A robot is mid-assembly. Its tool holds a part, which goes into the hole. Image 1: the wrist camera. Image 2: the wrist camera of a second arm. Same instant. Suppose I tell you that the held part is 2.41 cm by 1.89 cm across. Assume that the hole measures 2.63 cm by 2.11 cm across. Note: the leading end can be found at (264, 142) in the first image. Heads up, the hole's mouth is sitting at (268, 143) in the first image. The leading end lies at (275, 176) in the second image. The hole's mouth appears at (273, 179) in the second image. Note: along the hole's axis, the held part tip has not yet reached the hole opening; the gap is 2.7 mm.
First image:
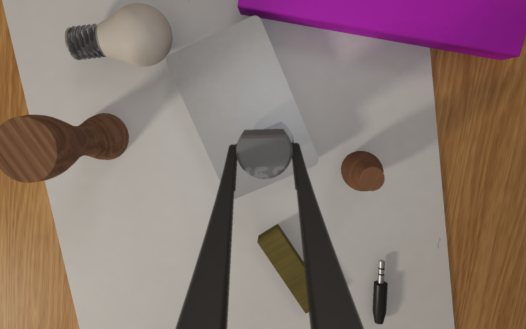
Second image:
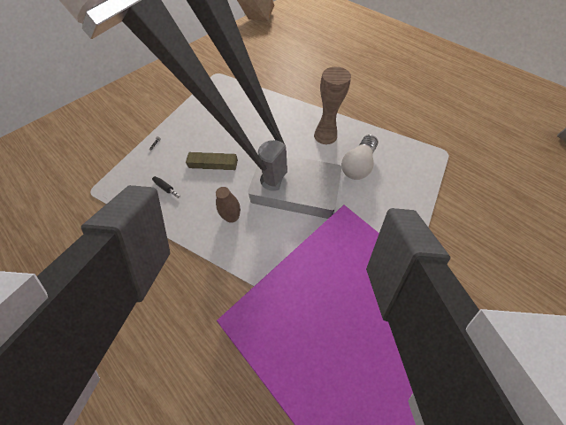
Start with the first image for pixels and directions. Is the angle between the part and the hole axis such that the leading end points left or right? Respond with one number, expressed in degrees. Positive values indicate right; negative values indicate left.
-2
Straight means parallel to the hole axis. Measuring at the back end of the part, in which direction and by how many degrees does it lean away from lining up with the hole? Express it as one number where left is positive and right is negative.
-2°
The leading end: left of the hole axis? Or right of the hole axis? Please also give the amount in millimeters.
left, 2.2 mm
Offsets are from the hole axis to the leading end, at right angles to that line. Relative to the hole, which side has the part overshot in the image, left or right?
Left
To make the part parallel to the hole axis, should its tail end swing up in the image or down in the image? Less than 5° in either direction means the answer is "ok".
ok
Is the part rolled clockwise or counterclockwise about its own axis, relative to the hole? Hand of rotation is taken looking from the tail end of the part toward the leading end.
clockwise
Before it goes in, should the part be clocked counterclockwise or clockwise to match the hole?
counterclockwise
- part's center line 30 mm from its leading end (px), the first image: (264, 149)
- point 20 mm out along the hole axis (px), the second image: (272, 165)
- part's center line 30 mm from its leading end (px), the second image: (273, 155)
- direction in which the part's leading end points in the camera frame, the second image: [0.05, 0.46, 0.88]
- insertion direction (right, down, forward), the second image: [0.01, 0.48, 0.88]
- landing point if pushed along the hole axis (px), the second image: (275, 178)
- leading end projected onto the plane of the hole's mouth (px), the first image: (264, 142)
